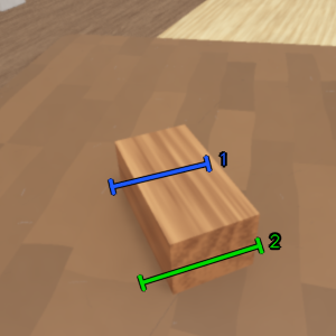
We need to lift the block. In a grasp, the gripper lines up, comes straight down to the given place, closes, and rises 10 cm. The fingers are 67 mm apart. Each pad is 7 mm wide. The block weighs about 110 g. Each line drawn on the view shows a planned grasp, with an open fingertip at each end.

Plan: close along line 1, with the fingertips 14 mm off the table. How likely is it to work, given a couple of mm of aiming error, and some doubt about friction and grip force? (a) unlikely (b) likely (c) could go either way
b
